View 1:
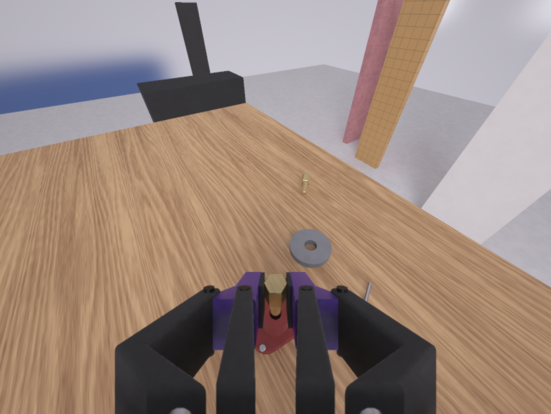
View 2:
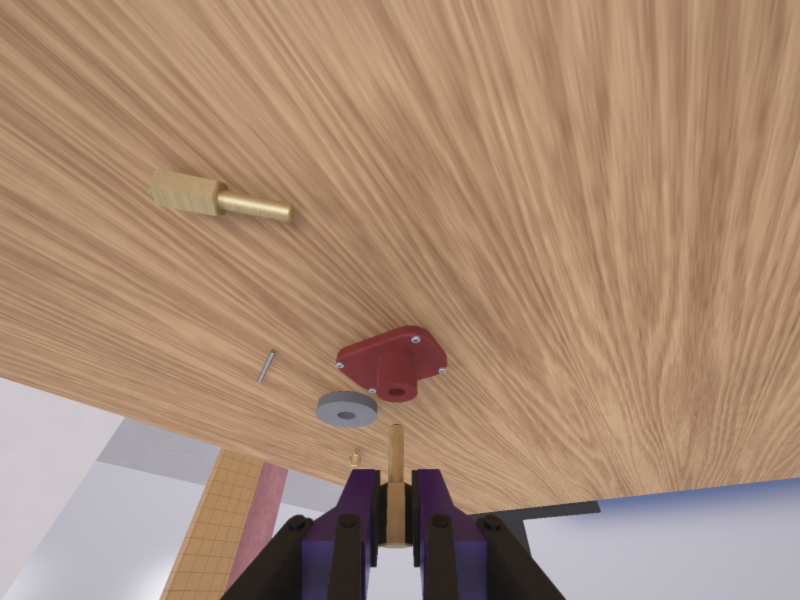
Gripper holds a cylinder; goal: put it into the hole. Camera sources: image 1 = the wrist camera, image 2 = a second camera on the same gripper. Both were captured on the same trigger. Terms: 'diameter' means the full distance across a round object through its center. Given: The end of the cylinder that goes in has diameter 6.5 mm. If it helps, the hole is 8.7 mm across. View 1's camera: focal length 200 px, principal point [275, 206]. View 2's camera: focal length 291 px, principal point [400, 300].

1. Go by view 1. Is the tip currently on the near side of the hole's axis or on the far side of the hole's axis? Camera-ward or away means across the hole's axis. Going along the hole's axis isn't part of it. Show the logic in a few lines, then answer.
View 1: tip at [275, 310], hole at [275, 312]
View 2: tip at [396, 426], hole at [397, 393]
Let g be the gap along the axis, d the offset away from view 1's camera, and s the offset to the right in view 1
s ≈ 0.1 mm
In view 1 it looks 1.3 mm out along the axis: 0.29 g + 0.96 d = 1.3
In view 2 it looks 14.3 mm out along the axis: 0.89 g + 0.46 d + 0.01 s = 14.3
Solving: g = 18.2 mm, d = -4.1 mm
Answer: Near side
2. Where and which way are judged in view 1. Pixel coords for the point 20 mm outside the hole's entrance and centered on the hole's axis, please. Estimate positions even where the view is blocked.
[275, 302]
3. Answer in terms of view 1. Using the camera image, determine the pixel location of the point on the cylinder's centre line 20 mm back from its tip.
[275, 299]
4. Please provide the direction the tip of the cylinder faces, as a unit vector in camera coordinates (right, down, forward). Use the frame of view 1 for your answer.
[0.00, 0.71, 0.71]
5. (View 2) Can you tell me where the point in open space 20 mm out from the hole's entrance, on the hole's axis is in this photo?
[396, 434]
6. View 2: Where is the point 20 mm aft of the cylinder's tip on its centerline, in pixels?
[396, 477]
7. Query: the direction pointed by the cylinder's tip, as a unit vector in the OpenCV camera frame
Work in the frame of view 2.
[0.00, -0.71, 0.71]
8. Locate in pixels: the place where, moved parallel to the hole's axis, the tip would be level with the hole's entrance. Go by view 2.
[396, 388]
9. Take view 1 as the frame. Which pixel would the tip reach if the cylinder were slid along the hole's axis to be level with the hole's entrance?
[275, 319]
